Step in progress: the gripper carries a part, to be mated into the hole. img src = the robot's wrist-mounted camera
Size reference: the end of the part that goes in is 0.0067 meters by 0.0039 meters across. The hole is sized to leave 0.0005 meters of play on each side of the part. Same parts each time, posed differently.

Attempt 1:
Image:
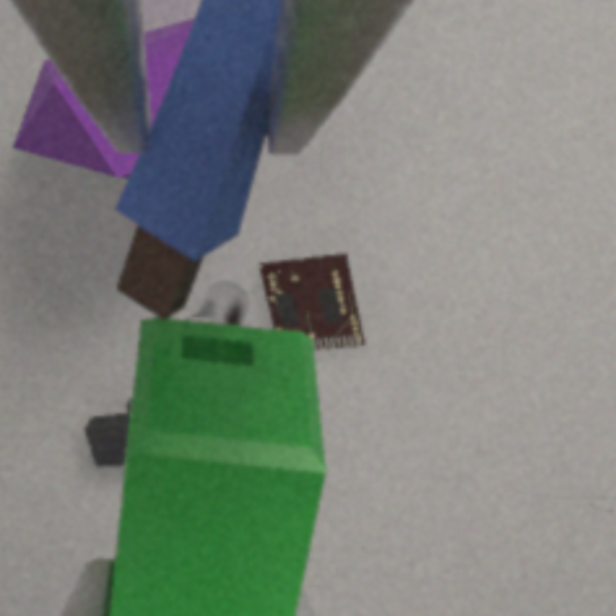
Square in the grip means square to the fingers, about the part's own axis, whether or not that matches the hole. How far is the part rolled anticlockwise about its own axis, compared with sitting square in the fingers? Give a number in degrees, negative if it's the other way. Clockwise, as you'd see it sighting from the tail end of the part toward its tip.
-32

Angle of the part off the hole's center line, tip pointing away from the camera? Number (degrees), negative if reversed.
3

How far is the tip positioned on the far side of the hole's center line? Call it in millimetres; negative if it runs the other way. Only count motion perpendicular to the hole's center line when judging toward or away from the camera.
3.1
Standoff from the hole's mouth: 3.3 mm

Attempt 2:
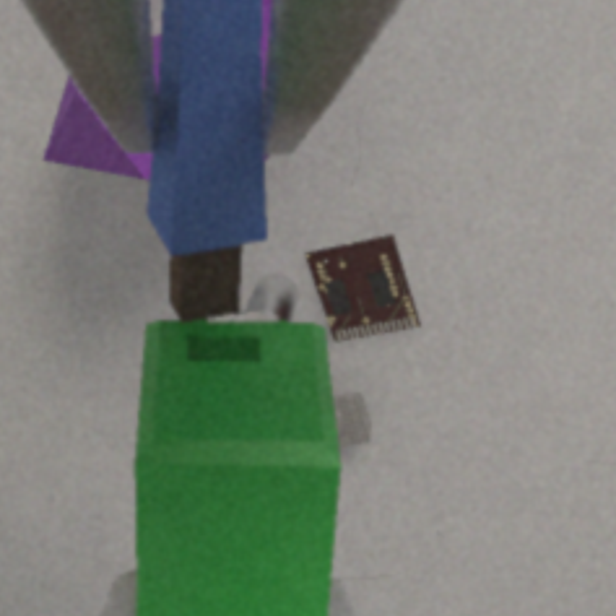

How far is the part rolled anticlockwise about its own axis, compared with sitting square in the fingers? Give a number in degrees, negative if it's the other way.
19

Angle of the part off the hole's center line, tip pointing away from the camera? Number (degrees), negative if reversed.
2

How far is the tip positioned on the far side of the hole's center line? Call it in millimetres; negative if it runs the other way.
7.4
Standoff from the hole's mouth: 0.3 mm

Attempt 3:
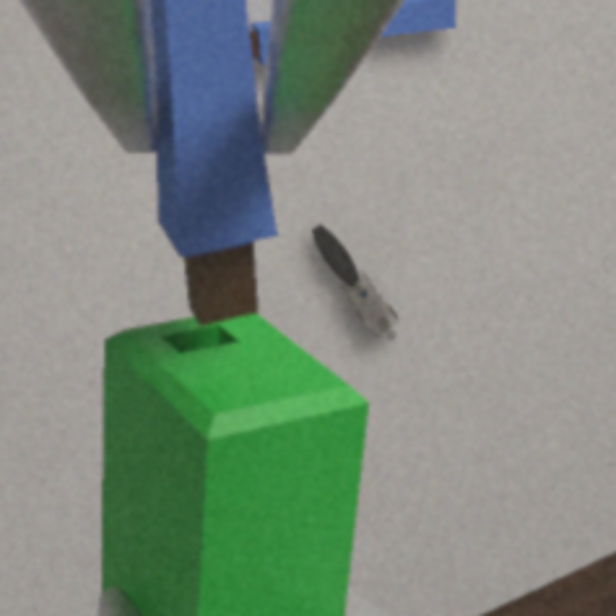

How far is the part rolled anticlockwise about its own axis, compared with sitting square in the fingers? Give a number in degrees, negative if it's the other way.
17

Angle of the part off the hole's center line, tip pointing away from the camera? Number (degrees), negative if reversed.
7

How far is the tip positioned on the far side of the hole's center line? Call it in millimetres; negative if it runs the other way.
-3.9
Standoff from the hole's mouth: 5.2 mm

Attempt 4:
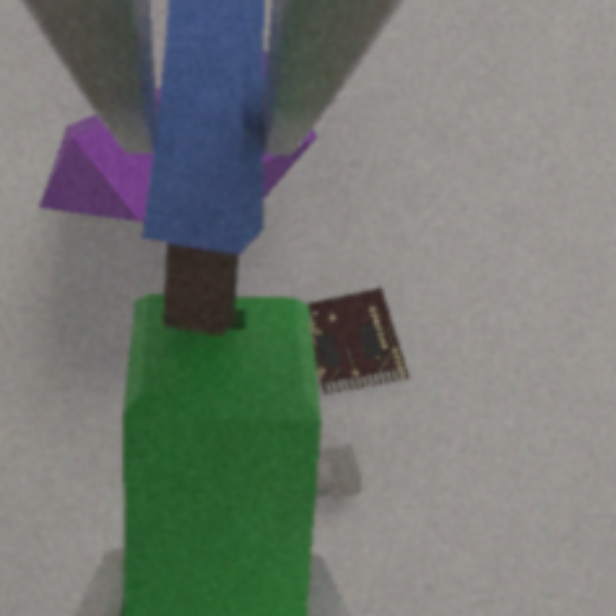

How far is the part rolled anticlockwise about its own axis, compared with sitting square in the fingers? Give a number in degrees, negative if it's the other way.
-18

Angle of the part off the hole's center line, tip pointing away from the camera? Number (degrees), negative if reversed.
-5

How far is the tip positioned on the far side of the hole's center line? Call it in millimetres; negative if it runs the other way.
-3.2
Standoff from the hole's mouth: 0.9 mm

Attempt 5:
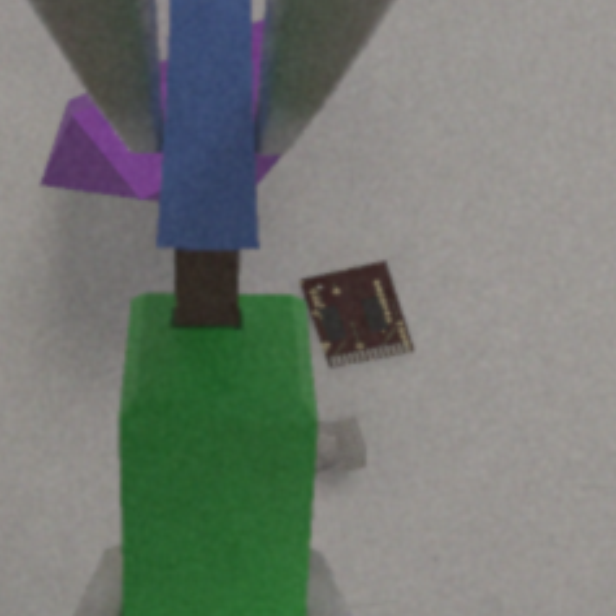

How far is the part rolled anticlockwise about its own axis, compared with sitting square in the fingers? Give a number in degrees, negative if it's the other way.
0

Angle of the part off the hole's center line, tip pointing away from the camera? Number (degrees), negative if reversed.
0

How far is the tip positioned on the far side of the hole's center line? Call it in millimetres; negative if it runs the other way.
0.0
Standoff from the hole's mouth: 0.2 mm

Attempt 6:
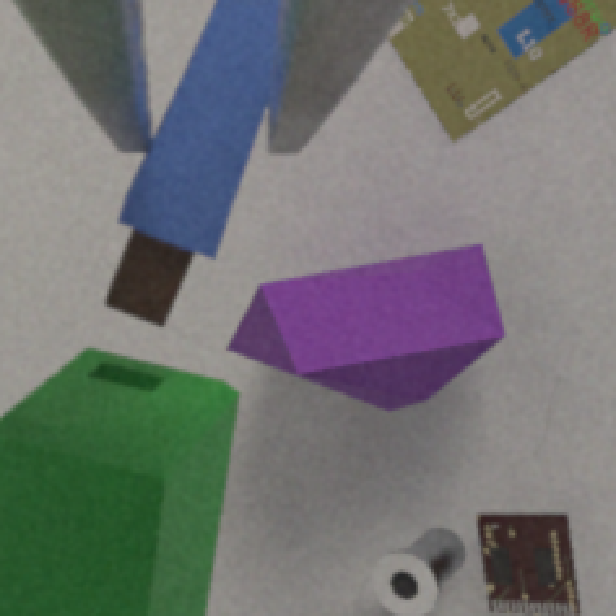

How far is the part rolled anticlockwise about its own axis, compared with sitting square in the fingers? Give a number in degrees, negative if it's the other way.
-3

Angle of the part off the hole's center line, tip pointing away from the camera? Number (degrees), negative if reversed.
5

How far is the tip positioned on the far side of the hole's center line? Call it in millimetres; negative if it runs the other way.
-1.3
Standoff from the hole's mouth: 8.3 mm

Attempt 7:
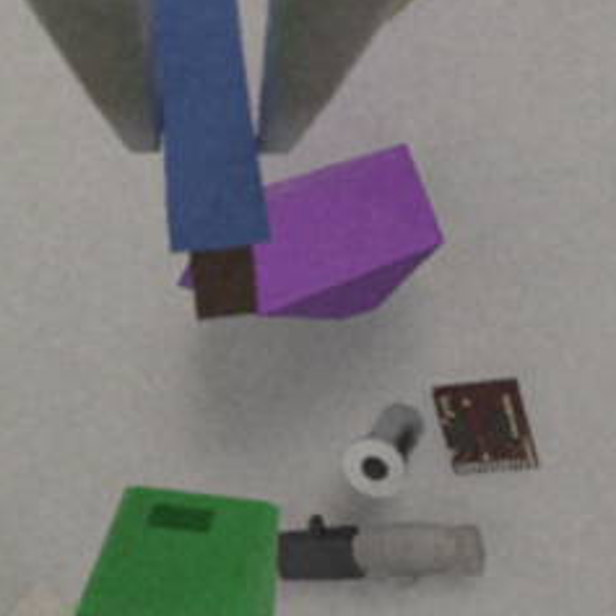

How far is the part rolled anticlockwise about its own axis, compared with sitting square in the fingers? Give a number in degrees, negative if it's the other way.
5

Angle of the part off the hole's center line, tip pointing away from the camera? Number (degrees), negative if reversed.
6

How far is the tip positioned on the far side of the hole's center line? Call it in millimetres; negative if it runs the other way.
-1.8
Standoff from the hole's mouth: 29.4 mm

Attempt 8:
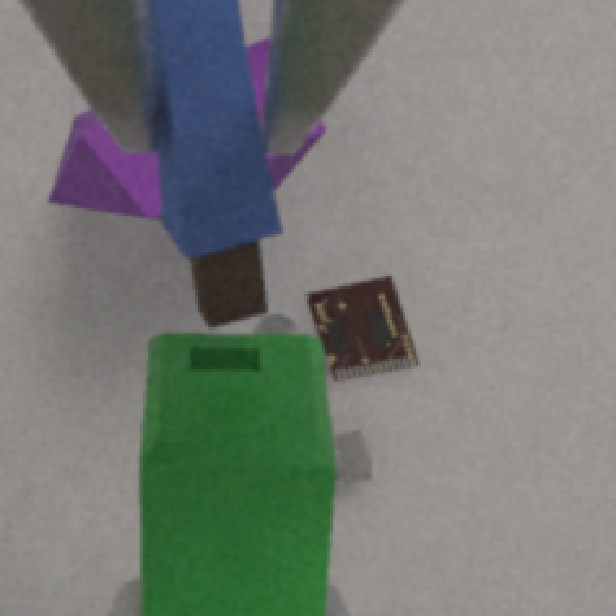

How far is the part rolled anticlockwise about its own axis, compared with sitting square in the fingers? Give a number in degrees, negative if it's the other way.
17

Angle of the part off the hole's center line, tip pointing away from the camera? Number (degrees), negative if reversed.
1

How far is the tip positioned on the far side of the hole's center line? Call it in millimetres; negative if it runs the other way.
1.0
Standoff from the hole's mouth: 5.1 mm
